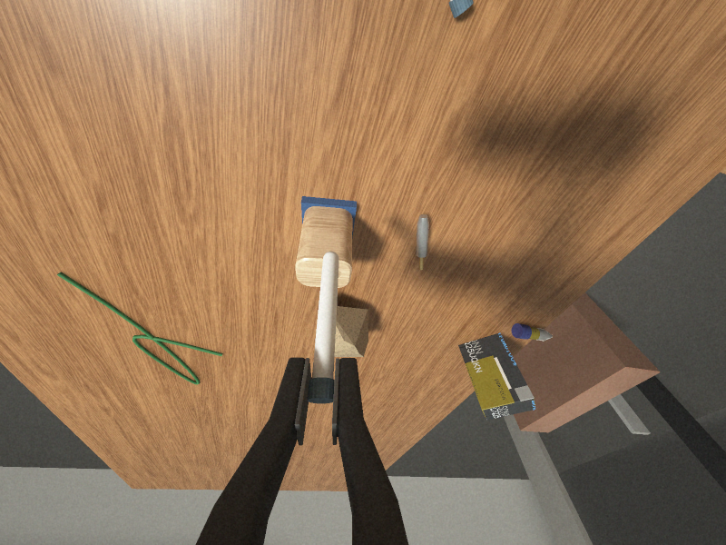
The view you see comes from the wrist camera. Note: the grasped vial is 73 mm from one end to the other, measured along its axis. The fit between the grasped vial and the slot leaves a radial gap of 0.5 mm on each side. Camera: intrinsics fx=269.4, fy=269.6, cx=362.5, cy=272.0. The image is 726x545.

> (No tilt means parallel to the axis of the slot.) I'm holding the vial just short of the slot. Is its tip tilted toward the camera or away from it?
Toward the camera.

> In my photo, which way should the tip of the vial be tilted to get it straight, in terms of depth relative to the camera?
Away from the camera

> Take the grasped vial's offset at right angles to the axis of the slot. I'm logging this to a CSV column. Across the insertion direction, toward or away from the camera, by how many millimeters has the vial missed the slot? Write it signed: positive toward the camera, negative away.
42

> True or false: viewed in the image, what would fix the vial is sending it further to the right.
True
